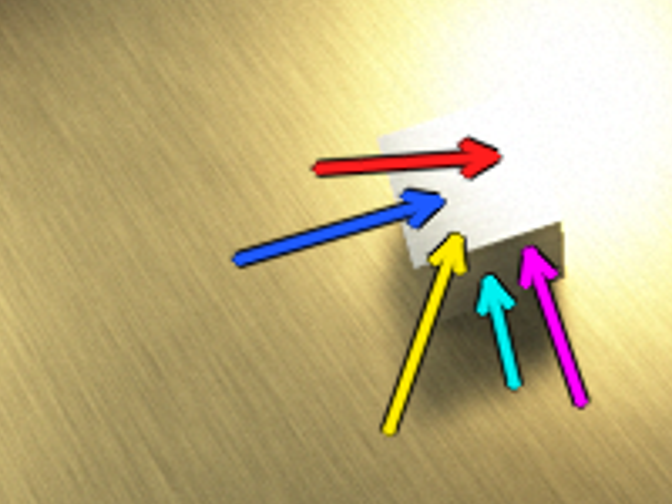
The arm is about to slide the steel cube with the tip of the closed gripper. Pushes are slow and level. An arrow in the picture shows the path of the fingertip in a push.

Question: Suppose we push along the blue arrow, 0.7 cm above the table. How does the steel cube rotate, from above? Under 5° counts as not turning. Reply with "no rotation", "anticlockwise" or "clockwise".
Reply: clockwise
